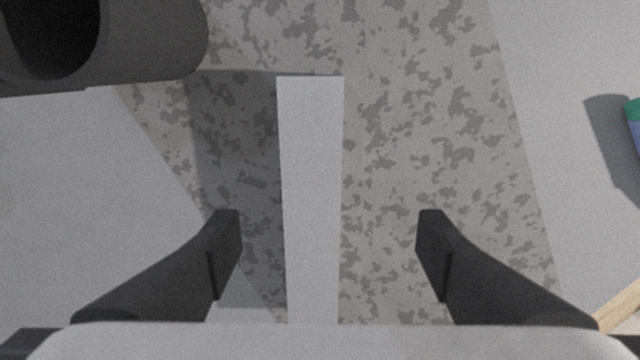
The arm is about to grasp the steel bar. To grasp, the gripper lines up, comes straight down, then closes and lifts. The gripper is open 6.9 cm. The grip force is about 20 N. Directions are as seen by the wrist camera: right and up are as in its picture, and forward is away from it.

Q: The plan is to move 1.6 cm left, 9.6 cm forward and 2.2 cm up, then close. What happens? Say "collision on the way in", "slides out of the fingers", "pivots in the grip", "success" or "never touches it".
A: pivots in the grip

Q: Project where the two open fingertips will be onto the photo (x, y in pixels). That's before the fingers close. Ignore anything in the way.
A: [254, 177] and [350, 177]

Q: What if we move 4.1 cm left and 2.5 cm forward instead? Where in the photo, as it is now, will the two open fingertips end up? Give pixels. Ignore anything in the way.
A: [169, 221] and [312, 221]

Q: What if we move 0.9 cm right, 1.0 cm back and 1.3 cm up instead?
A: [258, 200] and [450, 200]
